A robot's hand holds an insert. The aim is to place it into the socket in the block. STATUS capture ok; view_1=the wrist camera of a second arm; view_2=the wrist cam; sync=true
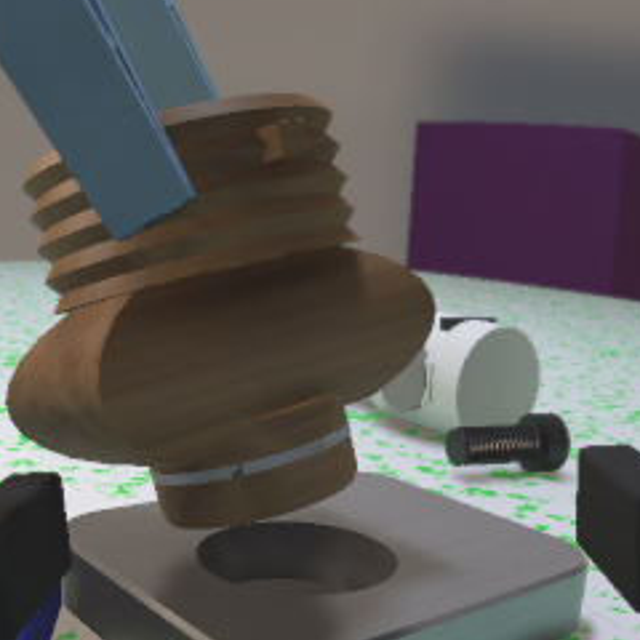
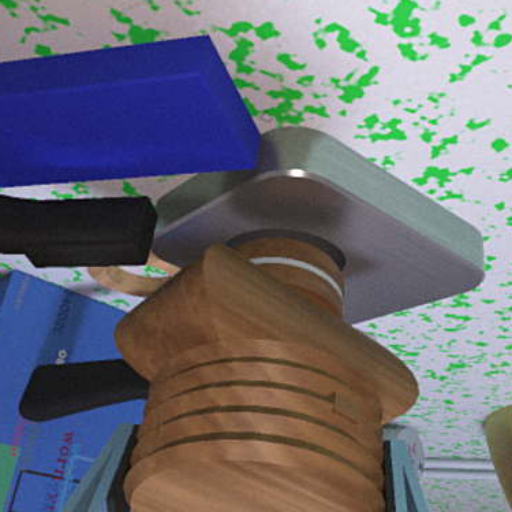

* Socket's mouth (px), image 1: (297, 554)
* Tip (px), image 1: (261, 496)
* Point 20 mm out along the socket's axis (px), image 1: (305, 425)
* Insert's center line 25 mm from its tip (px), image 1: (220, 332)
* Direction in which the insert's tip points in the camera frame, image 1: [0.23, 0.95, 0.19]
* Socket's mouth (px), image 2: (284, 258)
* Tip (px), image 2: (280, 280)
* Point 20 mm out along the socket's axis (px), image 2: (276, 335)
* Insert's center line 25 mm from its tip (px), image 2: (269, 372)
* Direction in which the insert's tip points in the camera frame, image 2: [0.06, -0.65, 0.76]
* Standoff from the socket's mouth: 9 mm
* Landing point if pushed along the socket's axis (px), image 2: (284, 247)
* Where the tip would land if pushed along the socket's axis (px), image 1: (258, 550)
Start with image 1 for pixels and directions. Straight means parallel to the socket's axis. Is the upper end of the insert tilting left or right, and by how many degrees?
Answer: Left, 17 degrees
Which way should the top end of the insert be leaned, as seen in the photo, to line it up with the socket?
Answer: Right
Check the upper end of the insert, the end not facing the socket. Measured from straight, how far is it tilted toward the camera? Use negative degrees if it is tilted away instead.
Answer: -4°
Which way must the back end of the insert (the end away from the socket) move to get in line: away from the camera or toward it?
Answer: Toward it
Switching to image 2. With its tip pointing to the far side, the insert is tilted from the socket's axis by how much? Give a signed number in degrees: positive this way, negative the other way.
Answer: 17
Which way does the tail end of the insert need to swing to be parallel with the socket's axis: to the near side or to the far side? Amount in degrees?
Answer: Far side, 17°
